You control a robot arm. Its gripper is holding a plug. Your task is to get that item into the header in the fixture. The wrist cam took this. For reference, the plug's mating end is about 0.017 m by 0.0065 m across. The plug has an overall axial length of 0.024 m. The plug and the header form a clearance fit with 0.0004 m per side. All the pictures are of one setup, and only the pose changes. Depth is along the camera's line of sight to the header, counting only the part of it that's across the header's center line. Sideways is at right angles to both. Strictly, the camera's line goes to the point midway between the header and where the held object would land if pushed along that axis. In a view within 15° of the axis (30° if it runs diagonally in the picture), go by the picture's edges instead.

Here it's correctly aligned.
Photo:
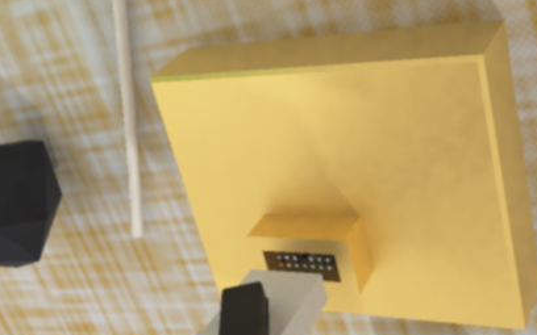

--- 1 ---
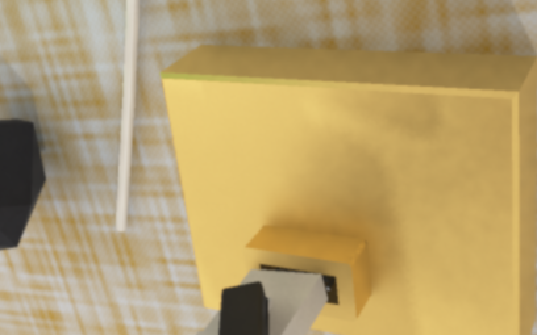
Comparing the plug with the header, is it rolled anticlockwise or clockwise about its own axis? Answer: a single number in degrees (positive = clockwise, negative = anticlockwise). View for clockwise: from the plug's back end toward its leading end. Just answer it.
-6

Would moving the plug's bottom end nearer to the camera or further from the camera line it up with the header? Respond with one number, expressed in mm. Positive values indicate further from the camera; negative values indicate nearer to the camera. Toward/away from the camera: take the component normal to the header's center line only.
-1.1

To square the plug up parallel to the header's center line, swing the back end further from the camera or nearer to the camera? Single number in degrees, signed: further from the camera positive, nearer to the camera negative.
-2

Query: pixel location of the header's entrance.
(298, 284)

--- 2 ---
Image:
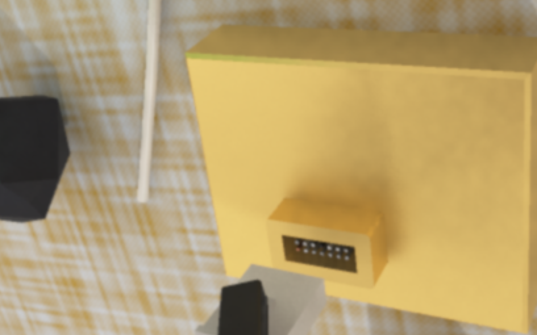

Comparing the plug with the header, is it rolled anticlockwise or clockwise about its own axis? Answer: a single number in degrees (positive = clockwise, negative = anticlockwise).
1

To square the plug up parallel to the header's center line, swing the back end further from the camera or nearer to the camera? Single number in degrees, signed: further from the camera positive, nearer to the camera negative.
0

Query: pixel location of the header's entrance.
(318, 253)

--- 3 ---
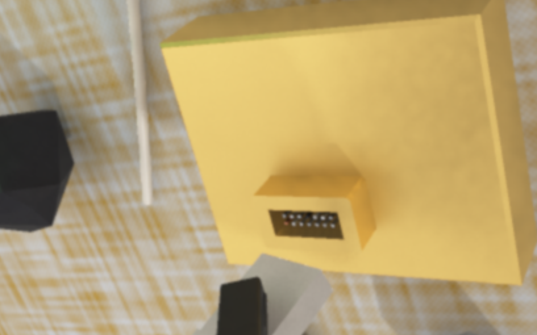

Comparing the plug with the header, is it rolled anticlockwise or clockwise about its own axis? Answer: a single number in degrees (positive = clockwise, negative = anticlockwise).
-3

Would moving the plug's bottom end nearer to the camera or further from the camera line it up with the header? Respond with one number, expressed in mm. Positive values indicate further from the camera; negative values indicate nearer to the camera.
4.2

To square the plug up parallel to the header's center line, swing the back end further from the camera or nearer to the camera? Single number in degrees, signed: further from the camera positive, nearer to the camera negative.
-22

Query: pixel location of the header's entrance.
(305, 224)

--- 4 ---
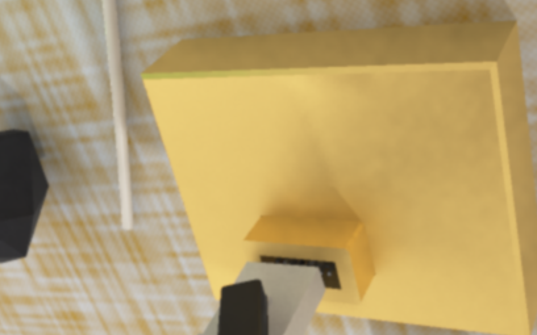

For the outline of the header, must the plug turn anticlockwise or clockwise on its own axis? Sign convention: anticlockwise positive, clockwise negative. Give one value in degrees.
-1

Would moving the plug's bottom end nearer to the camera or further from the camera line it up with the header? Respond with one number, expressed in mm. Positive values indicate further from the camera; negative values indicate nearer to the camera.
-1.9

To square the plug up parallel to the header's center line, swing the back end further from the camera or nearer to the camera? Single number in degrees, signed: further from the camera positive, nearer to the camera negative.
-3

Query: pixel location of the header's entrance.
(299, 272)

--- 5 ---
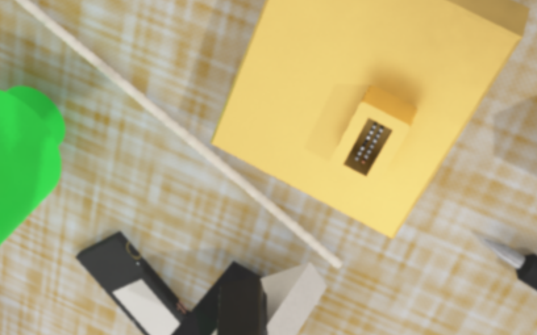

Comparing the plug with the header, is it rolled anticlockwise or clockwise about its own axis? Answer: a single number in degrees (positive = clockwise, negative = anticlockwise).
32

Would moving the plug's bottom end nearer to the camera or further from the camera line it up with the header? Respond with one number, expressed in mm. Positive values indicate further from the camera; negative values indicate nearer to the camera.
2.0

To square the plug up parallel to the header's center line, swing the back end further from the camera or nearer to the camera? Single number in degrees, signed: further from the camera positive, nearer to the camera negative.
0

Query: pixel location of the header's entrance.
(367, 147)

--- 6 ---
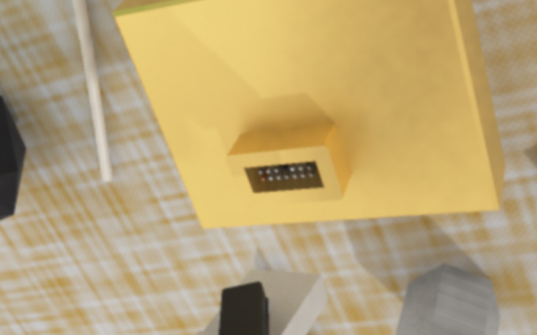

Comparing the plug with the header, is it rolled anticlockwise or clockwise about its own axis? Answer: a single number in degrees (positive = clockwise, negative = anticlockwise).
1

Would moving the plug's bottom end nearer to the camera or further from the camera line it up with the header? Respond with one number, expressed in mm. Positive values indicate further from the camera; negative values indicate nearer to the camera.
-9.2

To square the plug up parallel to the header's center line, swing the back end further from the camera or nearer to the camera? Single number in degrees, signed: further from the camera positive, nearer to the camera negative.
0

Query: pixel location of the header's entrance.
(283, 177)

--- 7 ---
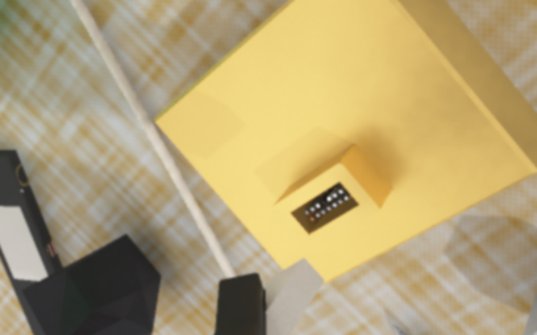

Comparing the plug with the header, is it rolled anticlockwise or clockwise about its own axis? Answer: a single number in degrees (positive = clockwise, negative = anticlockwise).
-1

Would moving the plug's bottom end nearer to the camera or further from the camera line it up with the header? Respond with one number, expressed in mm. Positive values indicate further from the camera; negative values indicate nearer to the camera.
-1.0

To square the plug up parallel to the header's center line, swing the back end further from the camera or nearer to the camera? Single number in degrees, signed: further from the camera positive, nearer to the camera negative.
0

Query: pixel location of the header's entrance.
(323, 208)
